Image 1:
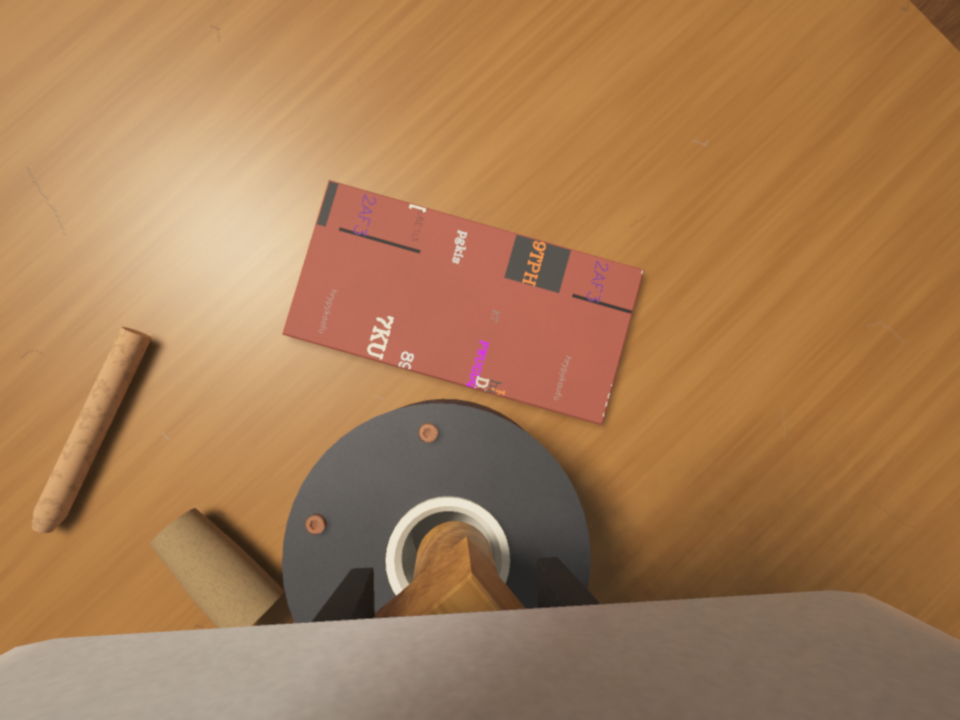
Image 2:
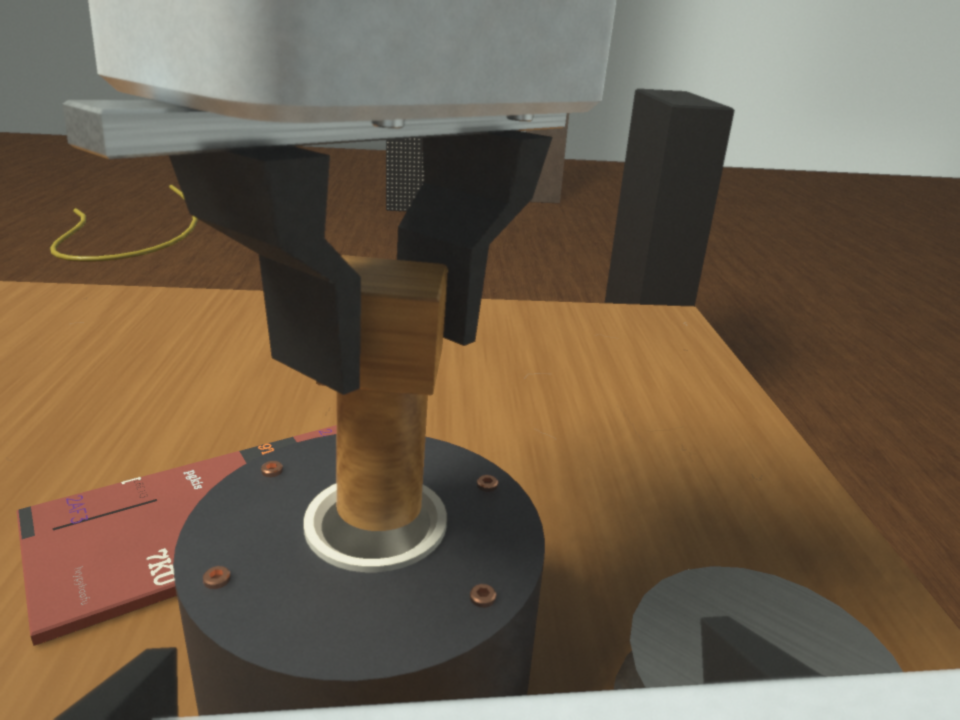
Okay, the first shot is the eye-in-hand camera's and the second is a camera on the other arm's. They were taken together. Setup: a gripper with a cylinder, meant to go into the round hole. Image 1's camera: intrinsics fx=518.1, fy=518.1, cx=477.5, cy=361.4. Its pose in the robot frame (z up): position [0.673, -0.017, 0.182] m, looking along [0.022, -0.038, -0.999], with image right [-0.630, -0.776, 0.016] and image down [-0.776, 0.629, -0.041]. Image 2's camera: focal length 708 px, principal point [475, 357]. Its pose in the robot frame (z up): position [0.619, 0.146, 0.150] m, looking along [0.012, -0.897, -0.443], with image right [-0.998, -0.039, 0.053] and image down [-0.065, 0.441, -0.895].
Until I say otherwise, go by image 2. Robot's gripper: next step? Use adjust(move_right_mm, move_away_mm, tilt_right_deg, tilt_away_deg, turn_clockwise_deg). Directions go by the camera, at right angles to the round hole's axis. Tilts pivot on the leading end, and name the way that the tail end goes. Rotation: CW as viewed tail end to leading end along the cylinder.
adjust(-0.7, -1.8, -2, -2, 0)

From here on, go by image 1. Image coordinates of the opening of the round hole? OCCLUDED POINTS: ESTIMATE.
[448, 560]

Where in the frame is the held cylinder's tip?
[454, 559]

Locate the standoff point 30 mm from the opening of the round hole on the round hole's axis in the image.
[441, 610]

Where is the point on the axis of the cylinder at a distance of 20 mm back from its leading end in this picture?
[456, 589]

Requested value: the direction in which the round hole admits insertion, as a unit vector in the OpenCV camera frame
[-0.02, 0.04, 1.00]

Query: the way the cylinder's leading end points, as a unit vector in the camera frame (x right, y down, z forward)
[-0.06, 0.04, 1.00]

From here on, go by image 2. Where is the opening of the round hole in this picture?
[376, 516]

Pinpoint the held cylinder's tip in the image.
[379, 504]

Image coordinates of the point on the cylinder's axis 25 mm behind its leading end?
[382, 409]

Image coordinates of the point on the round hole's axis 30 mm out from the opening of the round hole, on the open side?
[374, 403]

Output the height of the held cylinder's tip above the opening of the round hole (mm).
1.9

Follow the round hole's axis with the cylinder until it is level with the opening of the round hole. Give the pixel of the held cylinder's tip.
[379, 511]

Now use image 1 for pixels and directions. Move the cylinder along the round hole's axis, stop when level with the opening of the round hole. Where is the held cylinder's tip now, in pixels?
[454, 556]
